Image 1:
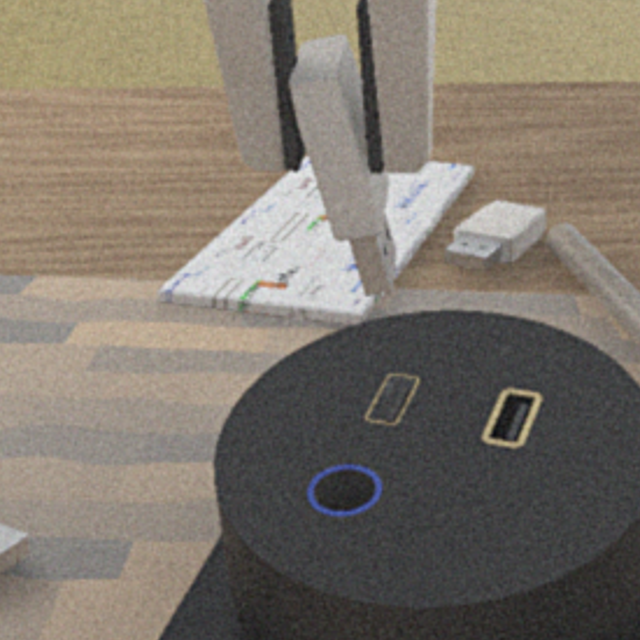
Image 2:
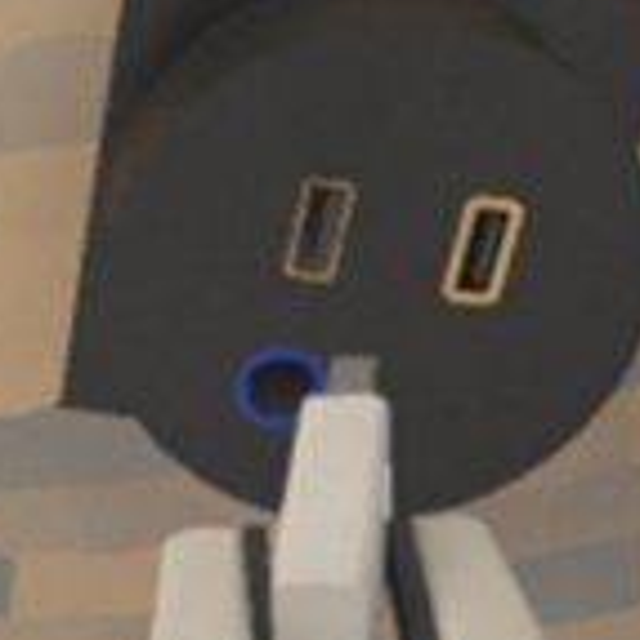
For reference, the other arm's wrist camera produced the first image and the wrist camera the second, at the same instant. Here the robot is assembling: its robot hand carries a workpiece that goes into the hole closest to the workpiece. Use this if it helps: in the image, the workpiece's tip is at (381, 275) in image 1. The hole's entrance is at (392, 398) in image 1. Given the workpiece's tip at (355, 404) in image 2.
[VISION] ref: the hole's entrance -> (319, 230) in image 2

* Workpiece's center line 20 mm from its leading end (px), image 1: (350, 168)
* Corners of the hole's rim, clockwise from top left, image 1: (390, 374), (418, 378), (395, 423), (366, 419)
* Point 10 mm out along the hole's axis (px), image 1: (389, 352)
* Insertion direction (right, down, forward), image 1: [0.02, 0.87, 0.50]
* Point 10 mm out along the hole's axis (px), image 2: (328, 266)
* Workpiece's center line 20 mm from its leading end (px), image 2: (341, 516)
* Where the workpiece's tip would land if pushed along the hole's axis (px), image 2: (325, 273)
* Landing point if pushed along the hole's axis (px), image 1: (392, 421)
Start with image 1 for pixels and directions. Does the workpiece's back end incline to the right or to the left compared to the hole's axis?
Left
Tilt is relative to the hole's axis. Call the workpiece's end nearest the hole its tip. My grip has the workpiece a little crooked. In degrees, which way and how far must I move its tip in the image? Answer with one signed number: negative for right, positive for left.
10°
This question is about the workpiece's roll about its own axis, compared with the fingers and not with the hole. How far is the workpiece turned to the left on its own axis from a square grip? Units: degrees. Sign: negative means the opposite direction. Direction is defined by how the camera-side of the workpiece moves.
-4
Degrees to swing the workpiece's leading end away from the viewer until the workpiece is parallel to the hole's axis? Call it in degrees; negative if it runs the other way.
4
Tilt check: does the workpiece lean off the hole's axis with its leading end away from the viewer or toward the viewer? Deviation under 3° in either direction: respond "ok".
Toward
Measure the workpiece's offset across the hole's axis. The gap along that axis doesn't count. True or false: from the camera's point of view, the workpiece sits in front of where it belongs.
True
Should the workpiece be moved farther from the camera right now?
Yes
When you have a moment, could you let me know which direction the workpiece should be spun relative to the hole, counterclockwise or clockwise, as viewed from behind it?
Clockwise
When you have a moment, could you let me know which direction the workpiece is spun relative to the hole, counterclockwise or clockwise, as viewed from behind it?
Counterclockwise
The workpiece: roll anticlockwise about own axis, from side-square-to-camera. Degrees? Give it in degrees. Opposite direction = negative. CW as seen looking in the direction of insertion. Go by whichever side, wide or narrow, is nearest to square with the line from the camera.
-13
